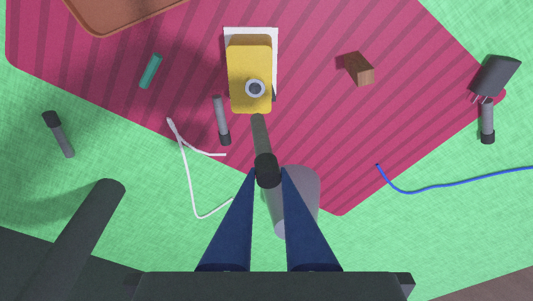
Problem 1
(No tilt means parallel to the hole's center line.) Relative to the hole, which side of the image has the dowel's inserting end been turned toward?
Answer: Left

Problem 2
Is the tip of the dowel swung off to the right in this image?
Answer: No.

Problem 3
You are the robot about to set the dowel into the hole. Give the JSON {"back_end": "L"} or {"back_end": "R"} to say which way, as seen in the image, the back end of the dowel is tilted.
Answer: {"back_end": "R"}

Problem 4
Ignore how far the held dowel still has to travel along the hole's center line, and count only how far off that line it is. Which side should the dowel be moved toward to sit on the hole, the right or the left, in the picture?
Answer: left

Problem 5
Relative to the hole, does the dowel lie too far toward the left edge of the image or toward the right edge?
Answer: It lies too far toward the right edge.
